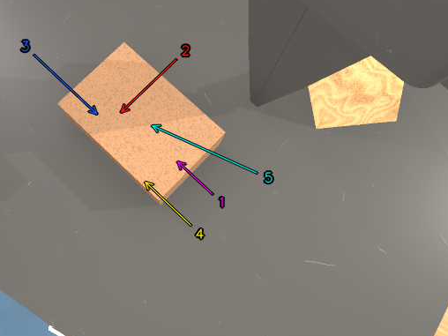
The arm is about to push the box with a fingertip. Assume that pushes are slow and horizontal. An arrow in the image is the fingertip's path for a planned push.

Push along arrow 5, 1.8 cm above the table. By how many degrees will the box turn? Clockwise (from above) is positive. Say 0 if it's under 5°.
0
